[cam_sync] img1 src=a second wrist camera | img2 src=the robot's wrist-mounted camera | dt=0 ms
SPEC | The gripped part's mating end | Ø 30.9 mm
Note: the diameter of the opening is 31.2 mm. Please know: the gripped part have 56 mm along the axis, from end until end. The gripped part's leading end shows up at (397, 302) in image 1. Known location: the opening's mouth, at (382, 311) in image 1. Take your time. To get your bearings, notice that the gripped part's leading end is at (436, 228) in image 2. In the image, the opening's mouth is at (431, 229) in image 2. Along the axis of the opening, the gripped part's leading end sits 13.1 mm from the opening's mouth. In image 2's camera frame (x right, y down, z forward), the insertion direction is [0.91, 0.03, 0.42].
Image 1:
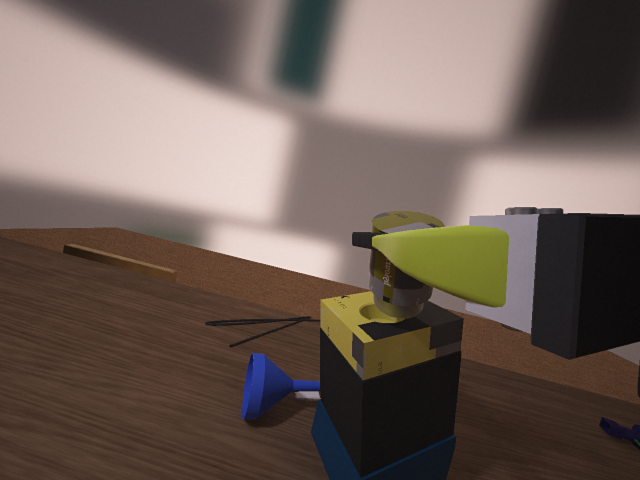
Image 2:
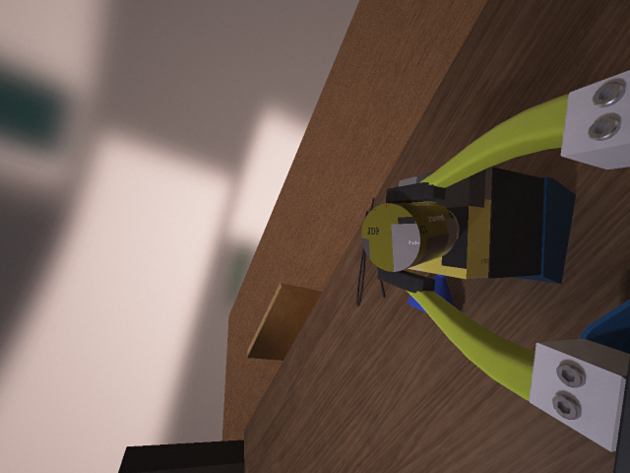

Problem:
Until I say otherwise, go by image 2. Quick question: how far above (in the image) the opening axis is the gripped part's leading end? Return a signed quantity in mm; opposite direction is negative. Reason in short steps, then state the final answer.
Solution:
Tip at (436, 228), opening at (431, 229)
Gap along the axis ≈ 13.1 mm
Pushed straight in, it lands at (449, 229)
Its miss has a component of 1.5 px up in the image
Scale that way ≈ 1.35 px/mm
Offset = 1.5 / 1.35 = 1.1 mm
Answer: +1.1
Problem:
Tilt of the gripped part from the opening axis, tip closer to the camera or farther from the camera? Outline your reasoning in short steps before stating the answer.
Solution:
Tip at (436, 228)
50 mm back along its center line: (394, 236)
If it were straight, that would be at (378, 225)
The difference has a component of 14.0 px closer to the camera
At about 1.13 px/mm, that's 14.0 / 1.13 = 12.4 mm
Its rear end leans asin(12.4 / 50) = 14° that way, so its tip points farther from the camera
Answer: farther
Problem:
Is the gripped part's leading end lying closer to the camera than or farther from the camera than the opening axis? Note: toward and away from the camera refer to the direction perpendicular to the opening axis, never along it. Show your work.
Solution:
Image 2: tip at (436, 228), opening at (431, 229)
Image 1: tip at (397, 302), opening at (382, 311)
Let g be the gap along the axis, d the offset away from image 2's camera, and s the offset downward in image 2
s ≈ -1.1 mm
In image 2 it looks -3.1 mm out along the axis: 0.65 g + 0.76 d = -3.1
In image 1 it looks 6.7 mm out along the axis: 0.91 g + 0.35 d - 0.23 s = 6.7
Solving: g = 12.9 mm, d = -15.1 mm
Answer: closer
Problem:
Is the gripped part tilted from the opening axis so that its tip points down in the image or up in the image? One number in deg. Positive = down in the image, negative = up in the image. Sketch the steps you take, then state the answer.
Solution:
Tip at (436, 228)
50 mm back along its center line: (394, 236)
If it were straight, that would be at (378, 225)
The difference has a component of 10.0 px down in the image
At about 1.69 px/mm, that's 10.0 / 1.69 = 5.9 mm
Its rear end leans asin(5.9 / 50) = 7° that way, so its tip points up in the image
Answer: -7
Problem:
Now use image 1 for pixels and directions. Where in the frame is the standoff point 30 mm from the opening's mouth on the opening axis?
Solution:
(383, 271)
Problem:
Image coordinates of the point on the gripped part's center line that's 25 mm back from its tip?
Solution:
(401, 270)
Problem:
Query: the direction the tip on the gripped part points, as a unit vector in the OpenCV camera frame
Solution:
[0.04, 0.90, 0.44]
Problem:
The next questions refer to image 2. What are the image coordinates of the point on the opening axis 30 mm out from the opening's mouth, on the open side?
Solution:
(401, 228)
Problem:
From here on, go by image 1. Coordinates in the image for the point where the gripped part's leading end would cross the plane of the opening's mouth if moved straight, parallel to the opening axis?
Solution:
(396, 321)
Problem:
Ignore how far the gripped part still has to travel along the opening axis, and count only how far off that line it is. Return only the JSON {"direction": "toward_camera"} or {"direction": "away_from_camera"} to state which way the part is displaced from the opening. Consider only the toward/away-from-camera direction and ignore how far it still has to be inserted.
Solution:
{"direction": "toward_camera"}
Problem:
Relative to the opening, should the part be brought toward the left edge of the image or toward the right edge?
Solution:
It should be brought toward the left edge.
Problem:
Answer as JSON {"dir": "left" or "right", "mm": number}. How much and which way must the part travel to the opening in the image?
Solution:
{"dir": "left", "mm": 9.7}
